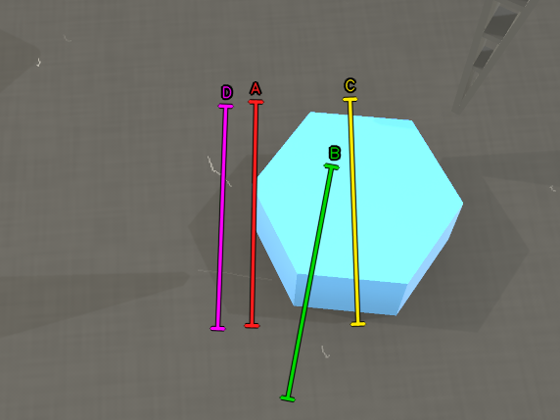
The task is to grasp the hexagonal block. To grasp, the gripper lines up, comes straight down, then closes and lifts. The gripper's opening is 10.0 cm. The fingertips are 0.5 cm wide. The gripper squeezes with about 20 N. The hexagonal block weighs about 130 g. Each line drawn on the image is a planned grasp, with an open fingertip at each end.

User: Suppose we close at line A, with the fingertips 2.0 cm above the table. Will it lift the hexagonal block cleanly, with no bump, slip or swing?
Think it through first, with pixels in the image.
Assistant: Open fingertips: [251, 325] and [256, 101]
Way in: clear.
The fingers overlap it by 1.4 cm from their tips.
They meet a corner or a slope.
That's too steep for friction to hold.
Answer: No
